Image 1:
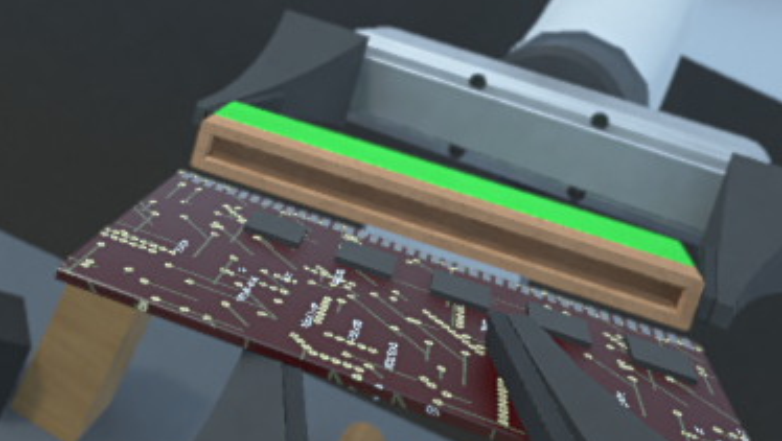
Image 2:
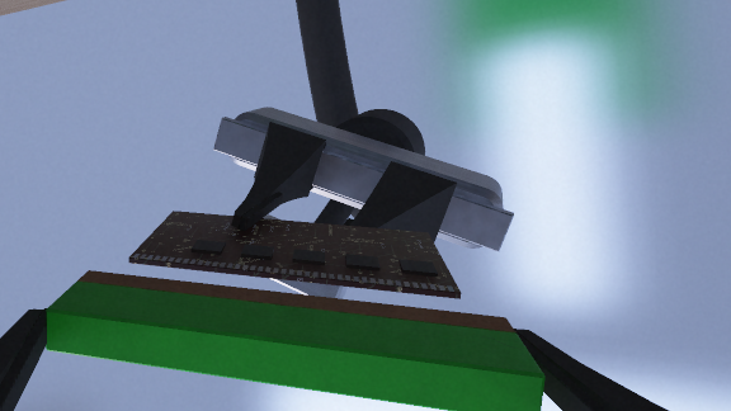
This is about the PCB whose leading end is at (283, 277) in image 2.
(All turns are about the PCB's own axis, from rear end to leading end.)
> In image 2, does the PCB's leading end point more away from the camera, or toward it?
toward
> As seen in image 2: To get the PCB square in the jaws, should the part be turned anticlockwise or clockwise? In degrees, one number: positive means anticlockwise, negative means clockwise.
-14
